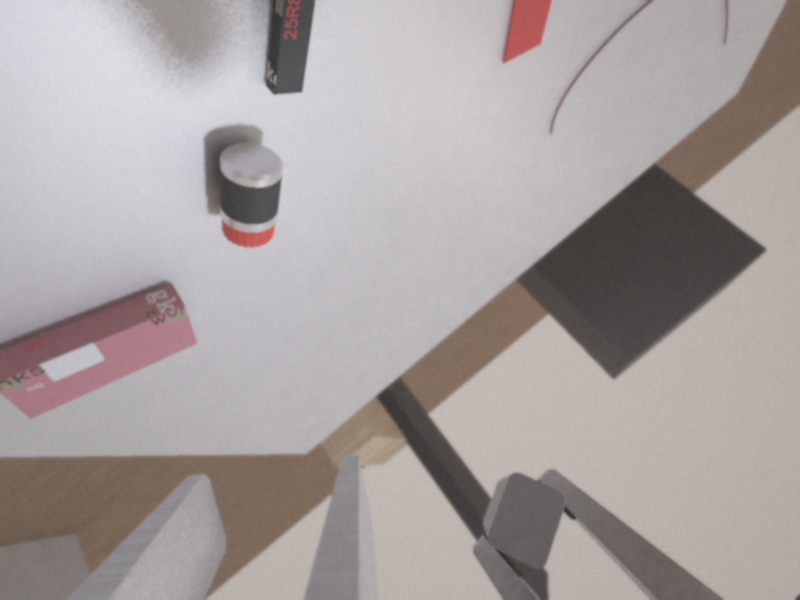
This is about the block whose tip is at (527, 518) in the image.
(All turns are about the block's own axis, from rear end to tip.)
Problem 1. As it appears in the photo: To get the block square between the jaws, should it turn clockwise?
yes
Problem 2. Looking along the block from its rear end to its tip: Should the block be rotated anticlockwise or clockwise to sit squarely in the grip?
anticlockwise
